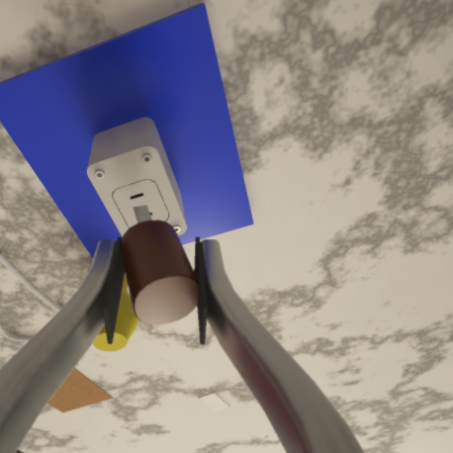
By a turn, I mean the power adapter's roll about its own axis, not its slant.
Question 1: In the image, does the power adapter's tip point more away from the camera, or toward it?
Away
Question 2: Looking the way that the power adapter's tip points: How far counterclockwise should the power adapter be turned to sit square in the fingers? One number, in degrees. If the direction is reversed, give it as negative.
0
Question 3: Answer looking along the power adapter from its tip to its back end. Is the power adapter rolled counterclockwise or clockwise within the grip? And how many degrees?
0 degrees
